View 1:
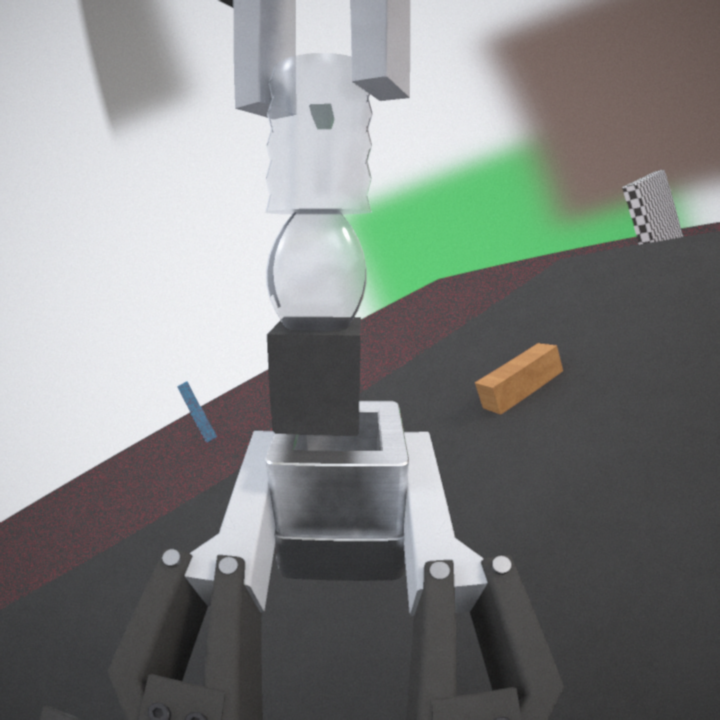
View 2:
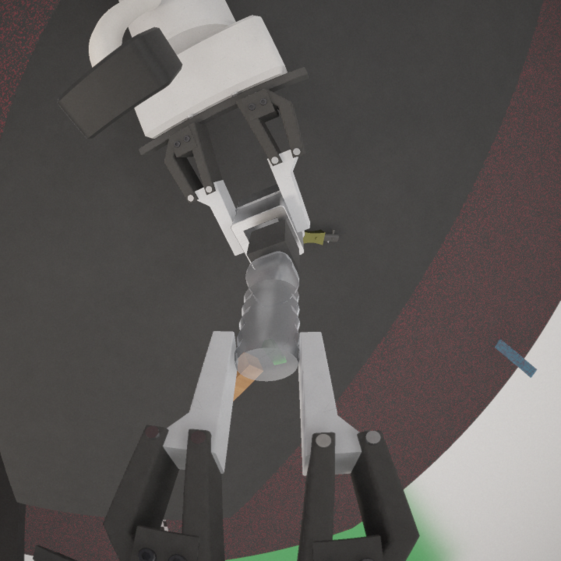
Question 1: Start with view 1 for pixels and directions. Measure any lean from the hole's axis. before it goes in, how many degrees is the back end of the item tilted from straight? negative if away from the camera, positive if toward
-3°
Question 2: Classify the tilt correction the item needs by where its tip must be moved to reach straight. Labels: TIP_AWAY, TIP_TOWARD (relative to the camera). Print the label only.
TIP_AWAY
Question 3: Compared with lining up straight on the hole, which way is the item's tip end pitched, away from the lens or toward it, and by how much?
Toward the lens, 3°
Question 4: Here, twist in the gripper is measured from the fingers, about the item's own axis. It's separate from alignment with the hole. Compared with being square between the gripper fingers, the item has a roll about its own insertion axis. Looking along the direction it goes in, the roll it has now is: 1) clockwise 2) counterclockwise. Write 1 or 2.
2
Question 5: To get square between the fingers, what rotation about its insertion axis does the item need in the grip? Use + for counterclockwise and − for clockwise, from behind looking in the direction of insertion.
-23°
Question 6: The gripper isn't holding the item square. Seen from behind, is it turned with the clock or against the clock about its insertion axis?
It's turned against the clock.
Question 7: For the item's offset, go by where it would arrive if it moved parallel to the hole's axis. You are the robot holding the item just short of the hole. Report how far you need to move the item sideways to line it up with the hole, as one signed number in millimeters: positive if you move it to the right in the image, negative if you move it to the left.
+6 mm
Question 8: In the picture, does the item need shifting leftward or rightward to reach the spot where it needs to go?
It needs shifting rightward.
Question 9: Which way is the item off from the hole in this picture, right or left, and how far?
Left, 6 mm
